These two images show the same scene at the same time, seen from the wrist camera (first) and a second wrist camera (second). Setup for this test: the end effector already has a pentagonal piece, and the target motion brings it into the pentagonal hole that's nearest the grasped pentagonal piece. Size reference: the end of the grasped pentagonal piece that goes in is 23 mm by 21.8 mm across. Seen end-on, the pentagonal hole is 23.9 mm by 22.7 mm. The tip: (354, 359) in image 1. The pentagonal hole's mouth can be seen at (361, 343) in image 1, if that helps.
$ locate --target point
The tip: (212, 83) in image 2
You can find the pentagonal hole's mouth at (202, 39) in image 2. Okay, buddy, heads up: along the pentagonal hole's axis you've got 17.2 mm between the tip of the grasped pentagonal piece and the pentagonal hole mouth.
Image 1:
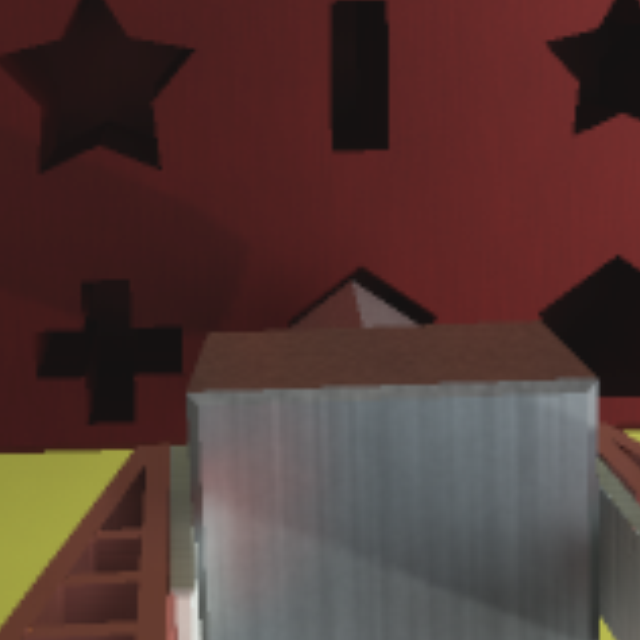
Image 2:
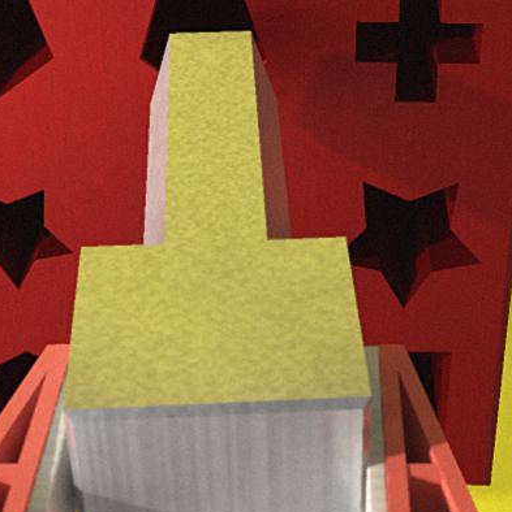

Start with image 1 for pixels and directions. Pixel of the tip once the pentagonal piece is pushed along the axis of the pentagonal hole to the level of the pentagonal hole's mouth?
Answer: (342, 334)
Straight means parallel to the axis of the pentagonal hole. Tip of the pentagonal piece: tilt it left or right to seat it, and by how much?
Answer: Left by 5°
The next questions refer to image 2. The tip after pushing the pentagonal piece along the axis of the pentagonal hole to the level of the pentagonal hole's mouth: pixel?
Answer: (218, 48)
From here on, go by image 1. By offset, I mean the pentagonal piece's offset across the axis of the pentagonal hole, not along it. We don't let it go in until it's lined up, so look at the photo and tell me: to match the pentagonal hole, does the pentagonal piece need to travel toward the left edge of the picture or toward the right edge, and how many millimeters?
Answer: Toward the right edge, 3 mm
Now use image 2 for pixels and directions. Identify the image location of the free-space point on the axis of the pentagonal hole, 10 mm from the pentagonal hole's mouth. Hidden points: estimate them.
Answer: (198, 59)
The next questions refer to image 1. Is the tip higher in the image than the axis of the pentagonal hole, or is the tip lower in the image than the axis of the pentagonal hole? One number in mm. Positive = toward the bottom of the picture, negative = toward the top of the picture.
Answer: -2
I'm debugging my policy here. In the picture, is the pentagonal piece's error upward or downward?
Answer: Upward
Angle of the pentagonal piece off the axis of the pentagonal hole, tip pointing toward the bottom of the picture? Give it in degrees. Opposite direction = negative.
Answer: 4
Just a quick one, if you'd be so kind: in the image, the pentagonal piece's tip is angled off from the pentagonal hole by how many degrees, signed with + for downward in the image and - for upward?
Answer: +4°
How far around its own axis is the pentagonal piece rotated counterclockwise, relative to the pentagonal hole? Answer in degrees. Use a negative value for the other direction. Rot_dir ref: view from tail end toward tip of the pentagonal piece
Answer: 1
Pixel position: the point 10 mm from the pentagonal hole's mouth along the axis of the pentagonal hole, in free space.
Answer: (368, 358)
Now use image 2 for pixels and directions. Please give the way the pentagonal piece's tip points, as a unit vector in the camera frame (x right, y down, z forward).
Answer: [-0.07, -0.62, 0.78]
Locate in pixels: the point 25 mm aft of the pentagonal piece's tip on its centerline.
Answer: (214, 151)
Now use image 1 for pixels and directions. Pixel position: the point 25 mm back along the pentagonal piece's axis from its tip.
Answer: (359, 390)
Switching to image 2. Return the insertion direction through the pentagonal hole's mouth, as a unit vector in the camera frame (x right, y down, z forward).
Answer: [0.00, -0.56, 0.83]
